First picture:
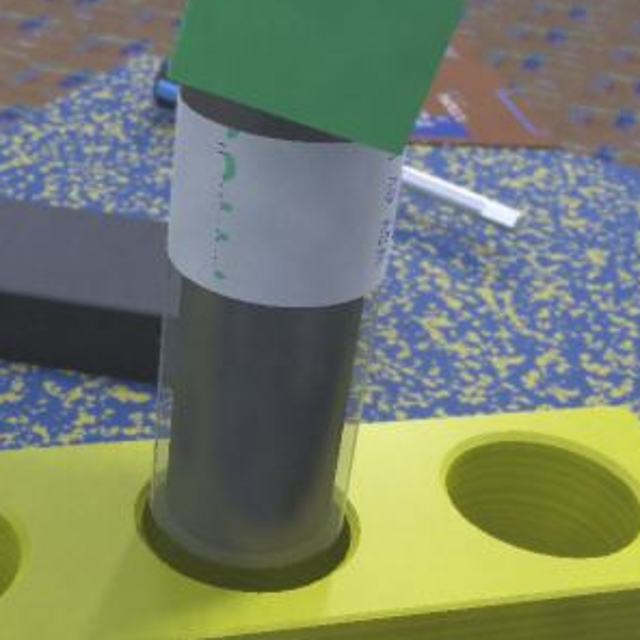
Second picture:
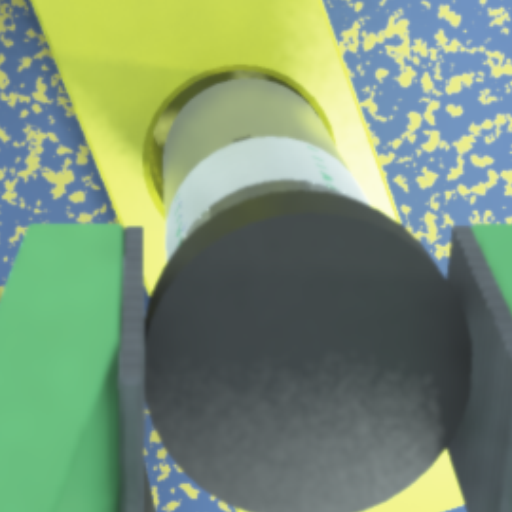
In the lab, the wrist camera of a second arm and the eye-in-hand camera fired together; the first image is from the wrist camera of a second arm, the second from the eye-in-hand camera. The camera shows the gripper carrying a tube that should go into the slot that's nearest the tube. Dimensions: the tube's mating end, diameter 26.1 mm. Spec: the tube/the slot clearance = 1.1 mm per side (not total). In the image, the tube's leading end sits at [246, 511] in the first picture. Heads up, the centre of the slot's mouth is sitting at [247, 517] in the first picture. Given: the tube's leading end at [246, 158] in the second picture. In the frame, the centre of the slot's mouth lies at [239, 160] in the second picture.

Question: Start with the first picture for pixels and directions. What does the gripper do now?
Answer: Shift the tube 1 mm toward the viewer. Then guide it straight in.
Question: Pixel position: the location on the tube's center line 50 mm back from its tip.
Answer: [287, 164]
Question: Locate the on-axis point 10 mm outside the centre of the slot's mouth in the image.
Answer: [254, 456]
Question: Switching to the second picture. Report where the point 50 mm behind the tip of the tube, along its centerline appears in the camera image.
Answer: [278, 268]
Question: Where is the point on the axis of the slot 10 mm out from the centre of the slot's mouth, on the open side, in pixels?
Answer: [244, 177]
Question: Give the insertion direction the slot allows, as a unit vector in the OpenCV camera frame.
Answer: [0.00, -0.19, 0.98]
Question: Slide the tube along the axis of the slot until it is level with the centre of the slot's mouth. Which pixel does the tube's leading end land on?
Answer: [246, 158]
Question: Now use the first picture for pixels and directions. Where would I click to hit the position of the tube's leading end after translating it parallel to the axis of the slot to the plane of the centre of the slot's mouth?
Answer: [246, 512]
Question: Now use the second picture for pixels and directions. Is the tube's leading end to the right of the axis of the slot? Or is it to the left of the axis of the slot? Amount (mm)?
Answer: right, 1 mm
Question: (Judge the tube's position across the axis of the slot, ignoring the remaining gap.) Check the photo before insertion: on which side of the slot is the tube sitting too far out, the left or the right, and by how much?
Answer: The right, 1 mm
